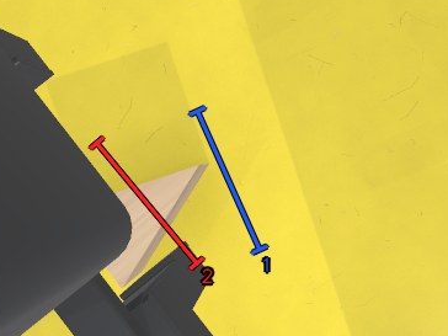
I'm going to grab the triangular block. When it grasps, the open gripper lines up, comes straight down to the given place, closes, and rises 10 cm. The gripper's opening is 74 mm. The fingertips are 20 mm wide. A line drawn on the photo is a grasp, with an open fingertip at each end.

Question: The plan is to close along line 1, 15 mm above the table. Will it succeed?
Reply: Yes.
